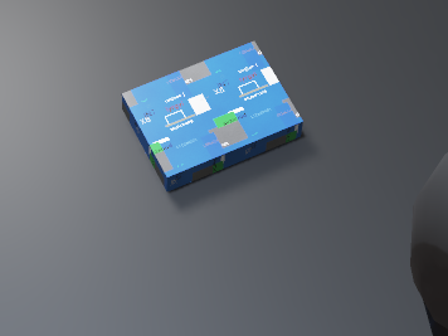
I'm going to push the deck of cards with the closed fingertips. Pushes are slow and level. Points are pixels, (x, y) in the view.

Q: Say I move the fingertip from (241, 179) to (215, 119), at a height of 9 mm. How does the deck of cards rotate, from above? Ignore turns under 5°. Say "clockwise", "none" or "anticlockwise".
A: none

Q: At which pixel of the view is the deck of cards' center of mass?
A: (211, 115)
